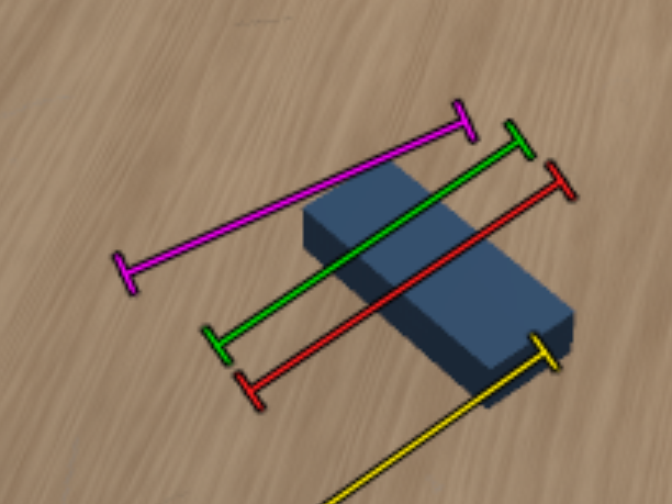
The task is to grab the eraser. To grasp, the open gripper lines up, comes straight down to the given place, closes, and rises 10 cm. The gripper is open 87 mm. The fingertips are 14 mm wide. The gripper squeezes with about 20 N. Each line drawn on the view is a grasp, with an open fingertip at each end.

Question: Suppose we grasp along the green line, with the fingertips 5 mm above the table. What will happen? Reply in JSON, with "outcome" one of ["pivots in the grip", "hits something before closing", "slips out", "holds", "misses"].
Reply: {"outcome": "holds"}
